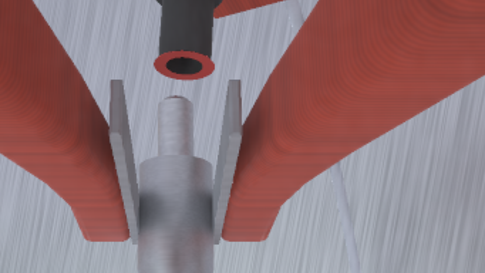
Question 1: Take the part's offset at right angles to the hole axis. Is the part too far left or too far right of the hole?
left

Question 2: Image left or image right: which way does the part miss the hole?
Image left

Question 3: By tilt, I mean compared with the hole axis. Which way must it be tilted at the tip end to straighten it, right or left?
right

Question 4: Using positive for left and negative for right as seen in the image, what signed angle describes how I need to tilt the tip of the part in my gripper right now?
-3.3°
